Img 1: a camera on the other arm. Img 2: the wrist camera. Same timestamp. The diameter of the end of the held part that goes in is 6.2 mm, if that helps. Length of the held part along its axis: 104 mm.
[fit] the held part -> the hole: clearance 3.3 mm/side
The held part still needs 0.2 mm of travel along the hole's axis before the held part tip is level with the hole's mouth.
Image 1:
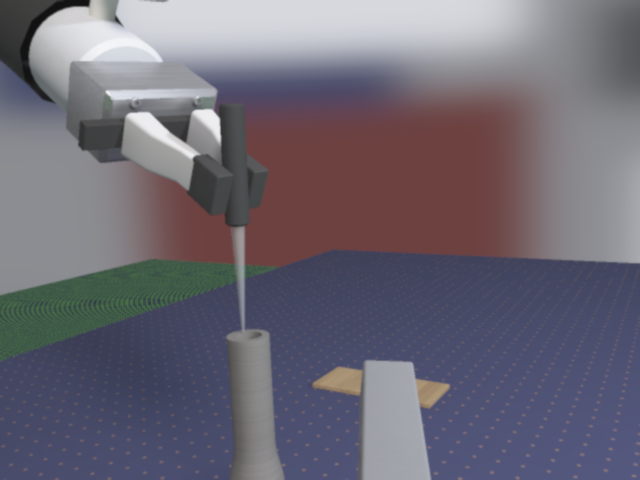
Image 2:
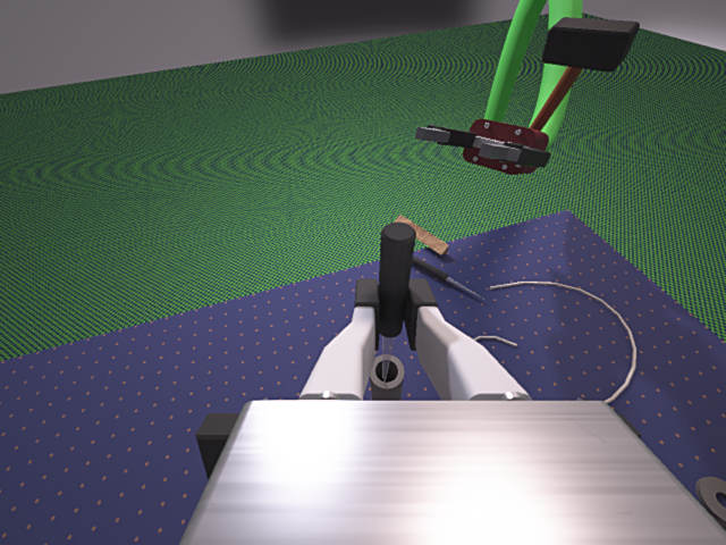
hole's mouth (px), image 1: (247, 335)
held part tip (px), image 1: (243, 332)

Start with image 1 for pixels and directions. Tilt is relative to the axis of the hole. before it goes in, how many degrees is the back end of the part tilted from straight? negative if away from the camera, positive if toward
+5°

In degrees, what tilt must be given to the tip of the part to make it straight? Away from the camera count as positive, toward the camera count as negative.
-5°
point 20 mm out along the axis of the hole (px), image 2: (386, 355)

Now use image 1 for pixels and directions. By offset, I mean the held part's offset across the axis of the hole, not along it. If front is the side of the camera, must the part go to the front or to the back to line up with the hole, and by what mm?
To the front, 5.5 mm.

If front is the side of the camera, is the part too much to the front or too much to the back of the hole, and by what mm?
Too much to the back, 5.5 mm.
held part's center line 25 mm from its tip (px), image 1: (240, 280)

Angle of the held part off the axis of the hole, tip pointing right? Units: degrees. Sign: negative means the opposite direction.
-1
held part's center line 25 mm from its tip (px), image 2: (386, 358)
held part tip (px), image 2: (384, 380)
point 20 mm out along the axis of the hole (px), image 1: (245, 292)
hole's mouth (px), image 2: (386, 370)
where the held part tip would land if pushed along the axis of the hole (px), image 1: (243, 332)
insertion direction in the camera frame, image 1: [0.04, 0.99, 0.14]
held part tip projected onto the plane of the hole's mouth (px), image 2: (384, 381)

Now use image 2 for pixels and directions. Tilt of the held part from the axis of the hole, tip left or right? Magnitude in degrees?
2° left
